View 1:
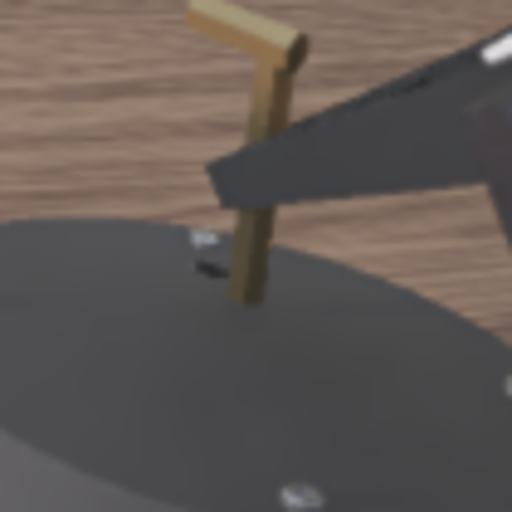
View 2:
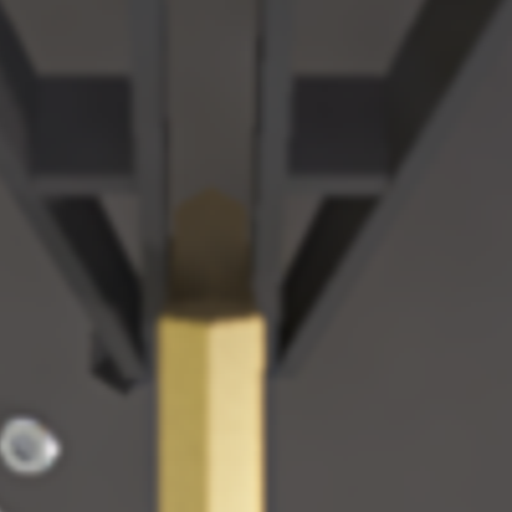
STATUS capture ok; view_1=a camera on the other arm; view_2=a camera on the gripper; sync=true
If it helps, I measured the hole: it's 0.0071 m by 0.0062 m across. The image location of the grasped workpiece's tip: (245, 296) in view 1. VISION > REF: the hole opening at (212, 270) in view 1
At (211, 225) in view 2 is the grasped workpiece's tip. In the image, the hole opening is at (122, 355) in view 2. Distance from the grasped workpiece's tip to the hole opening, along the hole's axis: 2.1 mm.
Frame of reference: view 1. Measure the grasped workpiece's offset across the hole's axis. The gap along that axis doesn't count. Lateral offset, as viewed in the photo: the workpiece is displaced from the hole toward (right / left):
Right

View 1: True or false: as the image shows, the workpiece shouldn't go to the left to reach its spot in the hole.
False

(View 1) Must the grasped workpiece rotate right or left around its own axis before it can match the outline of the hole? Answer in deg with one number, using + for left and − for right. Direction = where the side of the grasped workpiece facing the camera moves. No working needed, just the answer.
0

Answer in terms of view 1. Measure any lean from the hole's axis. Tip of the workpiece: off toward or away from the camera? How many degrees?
Away, 13°

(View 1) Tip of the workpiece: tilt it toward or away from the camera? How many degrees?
Toward, 13°

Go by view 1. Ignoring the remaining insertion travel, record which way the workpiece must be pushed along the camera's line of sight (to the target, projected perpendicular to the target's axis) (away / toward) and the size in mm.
Away, 13.3 mm

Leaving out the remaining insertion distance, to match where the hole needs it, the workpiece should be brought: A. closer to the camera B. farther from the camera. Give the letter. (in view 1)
B
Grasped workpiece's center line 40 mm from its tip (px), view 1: (277, 61)
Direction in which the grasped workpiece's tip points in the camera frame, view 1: [-0.07, 0.94, 0.34]
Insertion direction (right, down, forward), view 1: [-0.21, 0.97, 0.14]
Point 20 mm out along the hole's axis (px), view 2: (47, 430)
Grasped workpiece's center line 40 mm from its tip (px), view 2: (210, 355)
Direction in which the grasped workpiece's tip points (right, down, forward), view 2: [0.00, -0.32, 0.95]
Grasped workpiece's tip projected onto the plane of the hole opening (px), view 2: (217, 219)
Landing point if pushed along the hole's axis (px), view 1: (242, 308)

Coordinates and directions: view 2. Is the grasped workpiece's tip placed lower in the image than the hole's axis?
No

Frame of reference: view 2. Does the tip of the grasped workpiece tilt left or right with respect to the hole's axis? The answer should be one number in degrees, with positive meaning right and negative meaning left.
-14

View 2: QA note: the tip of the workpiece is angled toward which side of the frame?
Left
